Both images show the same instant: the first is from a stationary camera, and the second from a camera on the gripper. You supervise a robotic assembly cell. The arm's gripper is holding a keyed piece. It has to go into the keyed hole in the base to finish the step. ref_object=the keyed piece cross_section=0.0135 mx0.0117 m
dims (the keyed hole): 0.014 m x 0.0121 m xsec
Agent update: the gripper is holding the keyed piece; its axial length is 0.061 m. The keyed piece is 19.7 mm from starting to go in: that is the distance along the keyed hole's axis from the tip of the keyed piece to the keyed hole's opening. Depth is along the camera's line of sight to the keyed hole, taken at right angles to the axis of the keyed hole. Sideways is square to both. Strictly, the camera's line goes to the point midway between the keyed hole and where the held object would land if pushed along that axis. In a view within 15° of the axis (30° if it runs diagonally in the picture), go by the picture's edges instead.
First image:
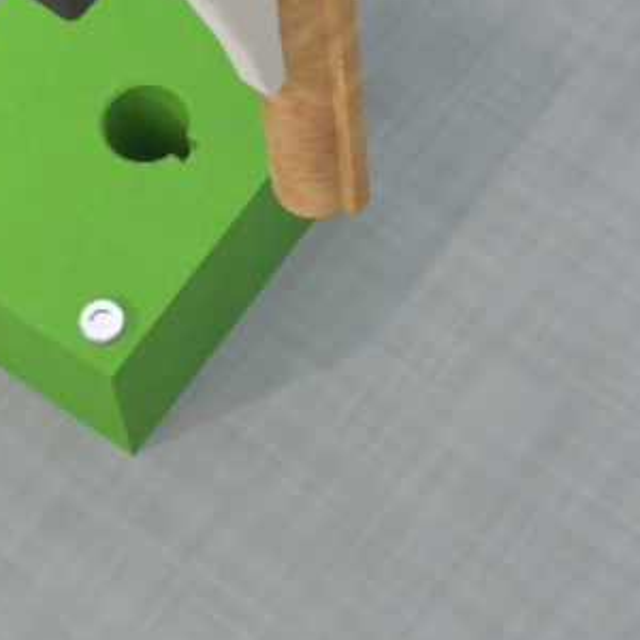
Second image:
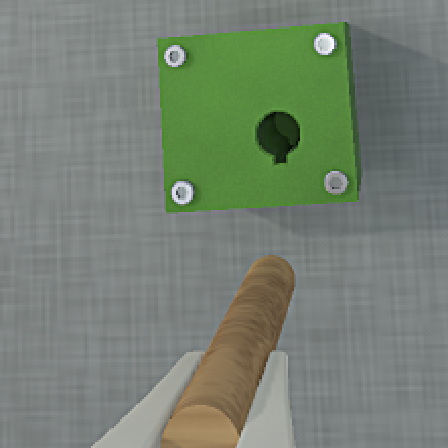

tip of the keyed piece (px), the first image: [316, 177]
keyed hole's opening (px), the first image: [146, 121]
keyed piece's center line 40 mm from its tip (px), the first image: [300, 29]
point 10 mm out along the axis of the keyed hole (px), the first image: [138, 89]
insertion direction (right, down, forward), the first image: [0.03, 0.48, 0.88]
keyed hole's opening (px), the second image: [278, 134]
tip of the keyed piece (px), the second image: [271, 280]
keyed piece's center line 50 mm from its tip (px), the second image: [220, 402]
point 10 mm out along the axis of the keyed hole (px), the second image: [272, 140]
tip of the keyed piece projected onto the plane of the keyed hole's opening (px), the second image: [284, 250]
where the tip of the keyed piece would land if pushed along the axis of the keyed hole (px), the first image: [323, 239]
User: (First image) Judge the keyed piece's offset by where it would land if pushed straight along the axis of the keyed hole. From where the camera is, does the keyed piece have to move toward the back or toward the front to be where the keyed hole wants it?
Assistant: back
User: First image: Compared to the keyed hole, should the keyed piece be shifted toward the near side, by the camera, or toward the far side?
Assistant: Toward the far side, 22.2 mm.
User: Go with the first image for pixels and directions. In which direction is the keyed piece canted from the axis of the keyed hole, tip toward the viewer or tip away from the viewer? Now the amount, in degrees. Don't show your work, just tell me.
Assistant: toward, 1 degree
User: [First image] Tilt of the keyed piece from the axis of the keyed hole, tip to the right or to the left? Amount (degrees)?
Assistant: 0 degrees
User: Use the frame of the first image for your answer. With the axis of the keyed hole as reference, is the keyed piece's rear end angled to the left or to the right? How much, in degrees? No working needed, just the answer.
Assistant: 0 degrees
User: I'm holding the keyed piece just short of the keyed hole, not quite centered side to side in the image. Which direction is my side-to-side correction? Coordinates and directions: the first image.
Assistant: Leftward.
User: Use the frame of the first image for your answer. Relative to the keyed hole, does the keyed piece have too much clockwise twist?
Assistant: Yes.
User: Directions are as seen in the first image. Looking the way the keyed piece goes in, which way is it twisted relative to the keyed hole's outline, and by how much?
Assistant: Clockwise, 2°
